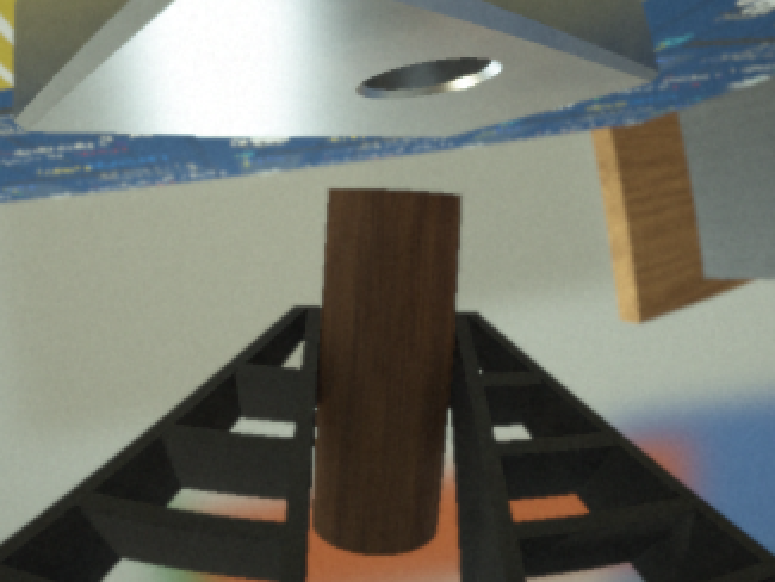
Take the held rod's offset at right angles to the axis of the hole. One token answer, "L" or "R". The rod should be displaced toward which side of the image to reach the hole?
R
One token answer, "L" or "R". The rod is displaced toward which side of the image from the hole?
L
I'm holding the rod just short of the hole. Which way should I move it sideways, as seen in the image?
Right.
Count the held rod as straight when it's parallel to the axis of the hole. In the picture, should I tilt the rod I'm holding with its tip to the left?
Yes
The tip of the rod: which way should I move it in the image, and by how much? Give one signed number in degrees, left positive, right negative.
11°
